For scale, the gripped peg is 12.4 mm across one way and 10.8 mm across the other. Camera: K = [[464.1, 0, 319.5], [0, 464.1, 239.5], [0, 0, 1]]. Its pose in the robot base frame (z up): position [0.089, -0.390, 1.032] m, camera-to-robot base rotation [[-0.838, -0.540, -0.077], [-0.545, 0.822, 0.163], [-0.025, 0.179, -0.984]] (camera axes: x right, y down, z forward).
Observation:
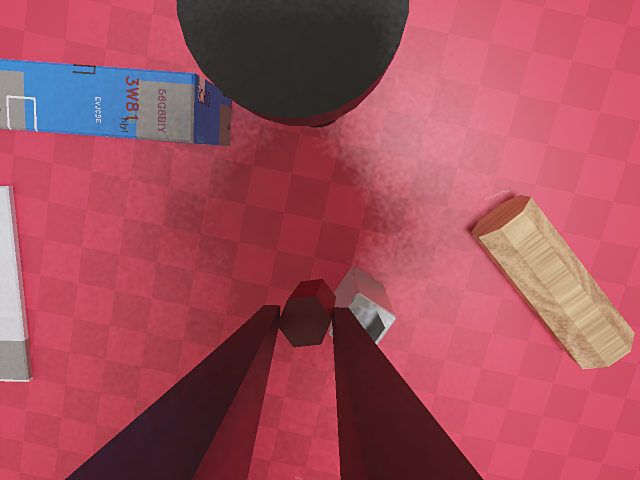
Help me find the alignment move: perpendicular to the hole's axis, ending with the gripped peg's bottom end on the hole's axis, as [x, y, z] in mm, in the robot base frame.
[-16.7, 0.2, 0.0]
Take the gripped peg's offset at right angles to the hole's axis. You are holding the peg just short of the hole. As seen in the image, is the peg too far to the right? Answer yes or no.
No
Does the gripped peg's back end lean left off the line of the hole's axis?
Yes
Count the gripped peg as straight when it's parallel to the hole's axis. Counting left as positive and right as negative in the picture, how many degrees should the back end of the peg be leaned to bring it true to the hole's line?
-2°
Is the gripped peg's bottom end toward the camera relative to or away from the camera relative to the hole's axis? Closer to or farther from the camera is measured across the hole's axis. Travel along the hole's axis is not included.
Toward
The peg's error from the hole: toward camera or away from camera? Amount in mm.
Toward camera, 10 mm.
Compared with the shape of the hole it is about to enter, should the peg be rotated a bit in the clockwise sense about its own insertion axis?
Yes
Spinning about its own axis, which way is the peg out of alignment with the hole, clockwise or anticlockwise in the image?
It's out anticlockwise.
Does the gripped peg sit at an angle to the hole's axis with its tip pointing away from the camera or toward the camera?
Away
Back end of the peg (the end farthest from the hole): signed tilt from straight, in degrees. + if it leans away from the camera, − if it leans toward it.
-7°
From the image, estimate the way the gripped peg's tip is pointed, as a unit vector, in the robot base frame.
[-0.10, 0.08, -0.99]
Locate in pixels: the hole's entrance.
(362, 326)
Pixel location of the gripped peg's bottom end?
(314, 299)
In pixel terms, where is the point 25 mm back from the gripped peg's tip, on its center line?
(305, 319)
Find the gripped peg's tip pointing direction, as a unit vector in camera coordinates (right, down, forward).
[0.06, -0.06, 1.00]
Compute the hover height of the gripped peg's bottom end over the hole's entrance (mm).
3 mm
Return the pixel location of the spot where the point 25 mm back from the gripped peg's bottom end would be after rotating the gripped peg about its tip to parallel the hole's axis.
(310, 332)
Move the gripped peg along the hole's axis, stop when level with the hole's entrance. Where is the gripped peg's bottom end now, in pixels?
(314, 295)
